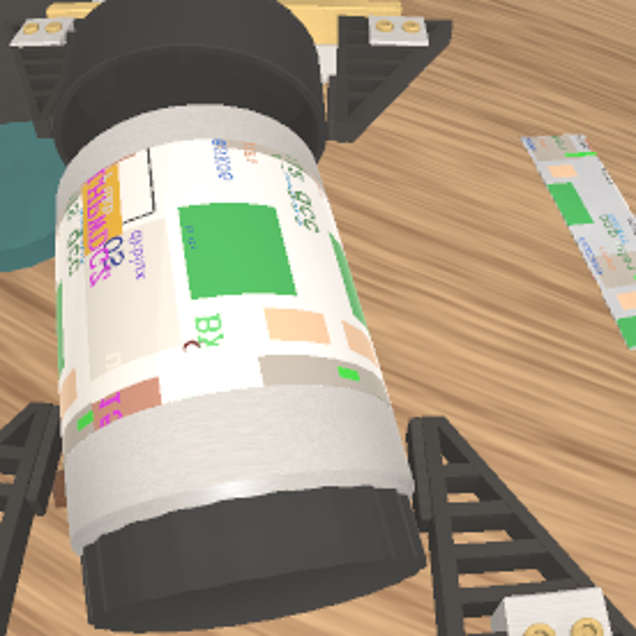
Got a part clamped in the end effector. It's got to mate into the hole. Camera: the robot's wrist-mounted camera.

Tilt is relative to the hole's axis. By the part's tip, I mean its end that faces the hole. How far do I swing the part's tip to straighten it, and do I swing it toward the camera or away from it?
7°, toward the camera
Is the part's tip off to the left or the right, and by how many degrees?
The left, 7°
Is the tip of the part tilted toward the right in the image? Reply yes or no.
no
